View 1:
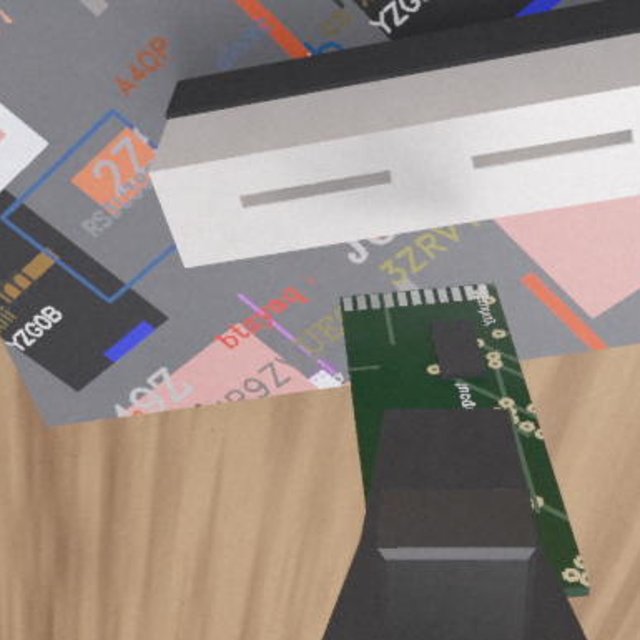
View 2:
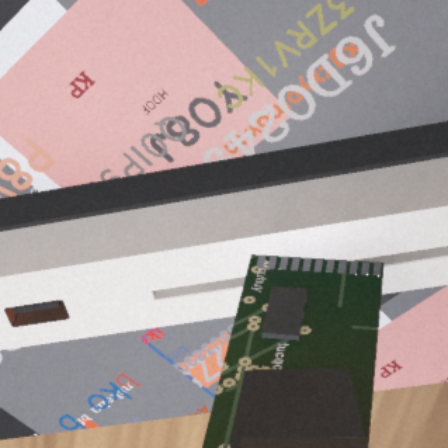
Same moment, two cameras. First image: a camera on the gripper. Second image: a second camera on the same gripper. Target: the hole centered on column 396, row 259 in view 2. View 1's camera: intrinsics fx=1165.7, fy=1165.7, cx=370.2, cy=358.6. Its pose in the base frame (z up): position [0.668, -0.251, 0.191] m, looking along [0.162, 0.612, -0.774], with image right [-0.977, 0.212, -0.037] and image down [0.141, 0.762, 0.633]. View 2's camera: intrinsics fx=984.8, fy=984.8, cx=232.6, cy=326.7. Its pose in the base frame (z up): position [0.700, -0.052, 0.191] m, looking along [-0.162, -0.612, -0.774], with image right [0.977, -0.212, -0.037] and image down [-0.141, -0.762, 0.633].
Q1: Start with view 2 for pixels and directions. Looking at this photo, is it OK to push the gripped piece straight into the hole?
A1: No. Swing the gripped piece's rear end 7.6° to the right, pivoting on its tip. Roll it 9.7° anticlockwise, as seen from its rear end. Shift the gripped piece 14.3 mm to the right and 11.5 mm away from the viewer. Then push it straight in.
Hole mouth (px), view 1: (314, 190)
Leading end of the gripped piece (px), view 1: (417, 293)
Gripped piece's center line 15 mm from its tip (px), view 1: (430, 354)
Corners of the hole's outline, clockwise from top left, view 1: (239, 196), (389, 171), (391, 183), (242, 208)
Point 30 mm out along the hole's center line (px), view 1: (298, 307)
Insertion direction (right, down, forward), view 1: [0.04, -0.63, 0.77]
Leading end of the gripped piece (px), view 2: (317, 261)
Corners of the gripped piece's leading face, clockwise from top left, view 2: (251, 253), (384, 261), (383, 269), (251, 260)
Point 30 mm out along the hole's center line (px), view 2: (413, 363)
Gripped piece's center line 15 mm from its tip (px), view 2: (307, 316)
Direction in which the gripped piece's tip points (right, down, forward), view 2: [0.17, -0.65, 0.74]
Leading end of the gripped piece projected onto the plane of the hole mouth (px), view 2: (314, 217)
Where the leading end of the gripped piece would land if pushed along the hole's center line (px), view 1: (417, 241)
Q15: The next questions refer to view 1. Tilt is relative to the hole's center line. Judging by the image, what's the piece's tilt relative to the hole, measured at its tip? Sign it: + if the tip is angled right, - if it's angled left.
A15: -7.2°
